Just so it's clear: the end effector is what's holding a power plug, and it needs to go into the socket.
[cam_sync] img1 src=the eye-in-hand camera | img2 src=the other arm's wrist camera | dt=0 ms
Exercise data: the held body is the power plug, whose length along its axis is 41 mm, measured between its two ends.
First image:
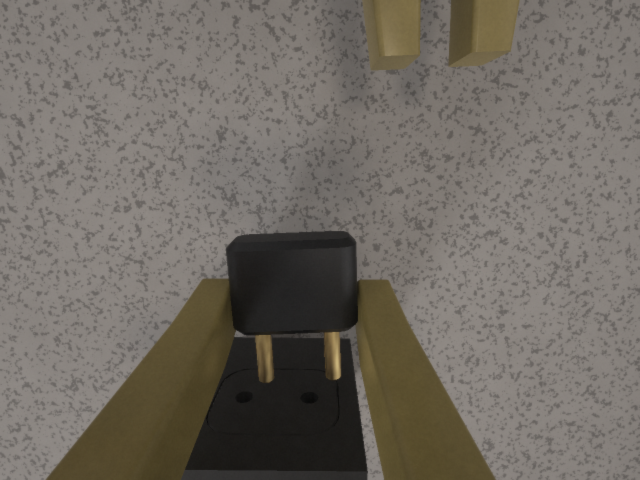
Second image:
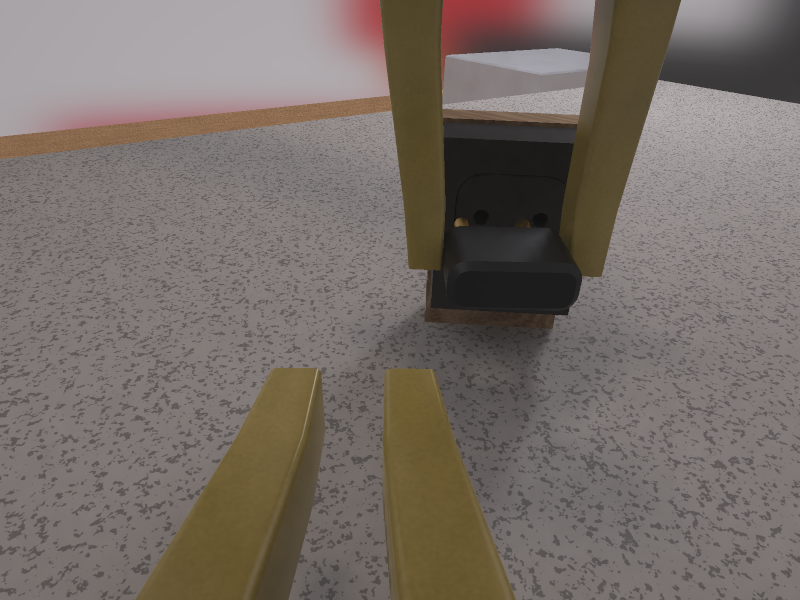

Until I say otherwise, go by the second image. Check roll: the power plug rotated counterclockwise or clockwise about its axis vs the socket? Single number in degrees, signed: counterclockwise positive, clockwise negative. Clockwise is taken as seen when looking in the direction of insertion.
1
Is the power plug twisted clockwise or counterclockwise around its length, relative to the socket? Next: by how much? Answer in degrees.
Counterclockwise, 1 degree
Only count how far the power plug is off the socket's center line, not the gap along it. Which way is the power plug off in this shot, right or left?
It's off to the left.
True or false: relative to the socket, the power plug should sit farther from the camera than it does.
True
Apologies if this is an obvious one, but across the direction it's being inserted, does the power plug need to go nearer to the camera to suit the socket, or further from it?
further
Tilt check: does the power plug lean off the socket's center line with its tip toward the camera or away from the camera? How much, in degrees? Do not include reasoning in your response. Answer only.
Toward, 1 degree
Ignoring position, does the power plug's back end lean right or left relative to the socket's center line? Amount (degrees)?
Right, 3 degrees
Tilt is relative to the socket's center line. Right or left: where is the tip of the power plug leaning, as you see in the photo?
left
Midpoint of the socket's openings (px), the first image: (276, 397)
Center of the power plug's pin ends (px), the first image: (300, 378)
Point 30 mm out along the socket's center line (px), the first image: (274, 300)
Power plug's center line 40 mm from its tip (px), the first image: (291, 241)
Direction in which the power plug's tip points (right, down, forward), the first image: [0.04, 0.98, 0.21]
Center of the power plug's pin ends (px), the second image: (491, 224)
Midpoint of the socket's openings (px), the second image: (510, 218)
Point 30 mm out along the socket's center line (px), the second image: (523, 260)
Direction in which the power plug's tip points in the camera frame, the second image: [0.00, -0.51, 0.86]
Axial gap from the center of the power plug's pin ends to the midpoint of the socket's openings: 6.8 mm
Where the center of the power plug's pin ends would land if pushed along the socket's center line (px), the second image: (489, 215)
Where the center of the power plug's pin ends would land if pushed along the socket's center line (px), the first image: (300, 399)
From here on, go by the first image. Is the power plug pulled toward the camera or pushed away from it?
pulled
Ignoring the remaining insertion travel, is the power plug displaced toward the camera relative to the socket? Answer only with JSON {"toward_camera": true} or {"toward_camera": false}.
{"toward_camera": true}
